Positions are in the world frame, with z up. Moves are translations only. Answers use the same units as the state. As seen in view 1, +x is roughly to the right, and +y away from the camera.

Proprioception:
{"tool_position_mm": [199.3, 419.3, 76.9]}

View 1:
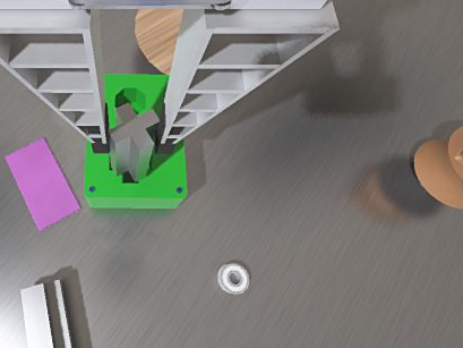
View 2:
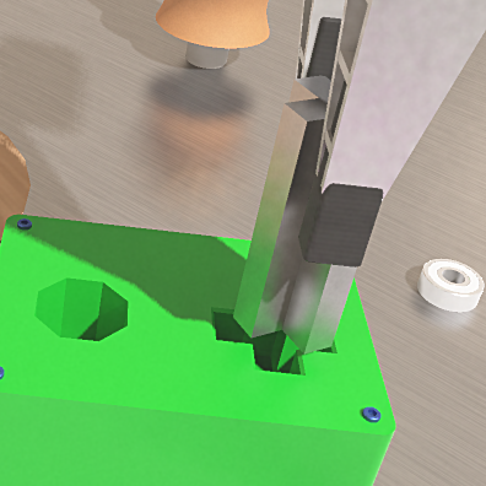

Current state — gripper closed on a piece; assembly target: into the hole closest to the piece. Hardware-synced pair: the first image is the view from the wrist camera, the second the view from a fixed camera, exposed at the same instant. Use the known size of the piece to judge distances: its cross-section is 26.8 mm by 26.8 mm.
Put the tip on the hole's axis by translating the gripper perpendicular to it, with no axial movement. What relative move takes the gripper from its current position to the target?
[0.1, 2.3, 0.0]

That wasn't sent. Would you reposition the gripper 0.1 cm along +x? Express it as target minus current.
[1.0, 0.0, 0.0]
